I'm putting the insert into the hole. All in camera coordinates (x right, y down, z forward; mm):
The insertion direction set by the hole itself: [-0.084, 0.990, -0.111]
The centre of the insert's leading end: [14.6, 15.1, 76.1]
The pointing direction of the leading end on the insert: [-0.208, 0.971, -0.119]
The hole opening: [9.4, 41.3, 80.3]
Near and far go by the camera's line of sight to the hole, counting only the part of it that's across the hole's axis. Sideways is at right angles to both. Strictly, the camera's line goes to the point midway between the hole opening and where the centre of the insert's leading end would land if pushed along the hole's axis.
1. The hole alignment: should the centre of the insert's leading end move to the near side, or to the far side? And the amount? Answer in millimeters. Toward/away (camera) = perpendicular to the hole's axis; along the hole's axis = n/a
far side, 6.5 mm
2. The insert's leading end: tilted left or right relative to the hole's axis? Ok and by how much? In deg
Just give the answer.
left, 7.0°
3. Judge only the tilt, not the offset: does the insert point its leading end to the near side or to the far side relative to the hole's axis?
near side
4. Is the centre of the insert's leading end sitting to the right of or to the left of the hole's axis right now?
right
